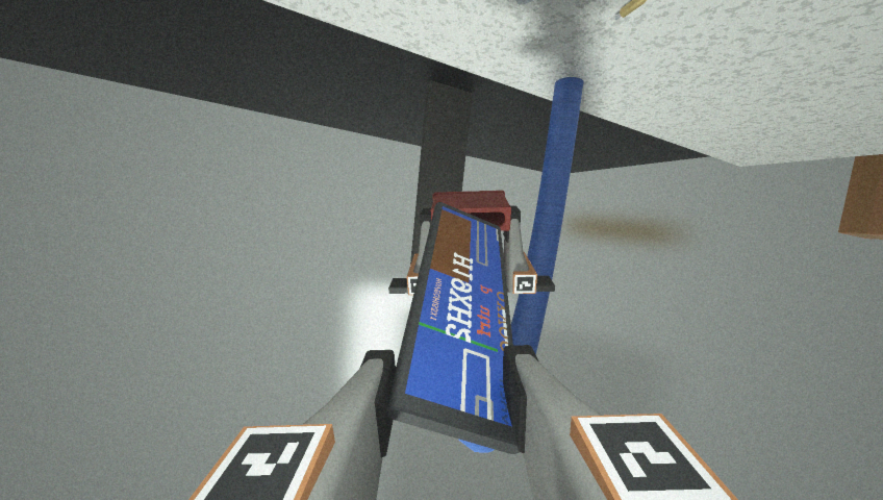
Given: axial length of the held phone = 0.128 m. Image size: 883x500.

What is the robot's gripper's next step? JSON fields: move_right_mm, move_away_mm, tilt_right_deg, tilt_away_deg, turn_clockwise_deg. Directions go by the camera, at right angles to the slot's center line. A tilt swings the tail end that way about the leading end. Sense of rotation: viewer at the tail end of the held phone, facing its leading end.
{"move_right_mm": 1.7, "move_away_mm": 6.5, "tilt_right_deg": 5, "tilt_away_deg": -11, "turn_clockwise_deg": -26}
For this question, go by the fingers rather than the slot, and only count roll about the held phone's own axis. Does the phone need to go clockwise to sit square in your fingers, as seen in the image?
No
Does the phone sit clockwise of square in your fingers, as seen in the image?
Yes
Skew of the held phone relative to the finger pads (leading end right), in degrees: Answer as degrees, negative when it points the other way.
6
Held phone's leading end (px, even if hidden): [468, 218]
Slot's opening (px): [470, 219]
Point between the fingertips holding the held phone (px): [449, 371]
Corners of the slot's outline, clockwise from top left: [436, 214], [505, 212], [504, 225], [437, 227]
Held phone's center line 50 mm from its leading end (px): [465, 268]
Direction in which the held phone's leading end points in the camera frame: [0.10, -0.59, 0.80]
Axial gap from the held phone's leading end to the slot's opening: 15.6 mm
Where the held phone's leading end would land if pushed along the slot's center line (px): [467, 211]
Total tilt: 12°
